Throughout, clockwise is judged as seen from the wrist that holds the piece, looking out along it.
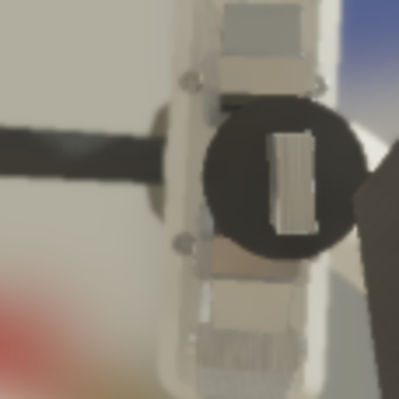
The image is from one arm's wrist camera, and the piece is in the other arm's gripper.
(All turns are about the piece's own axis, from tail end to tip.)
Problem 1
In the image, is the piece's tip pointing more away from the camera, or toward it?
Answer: Toward
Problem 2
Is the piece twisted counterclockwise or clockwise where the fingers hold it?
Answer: Clockwise
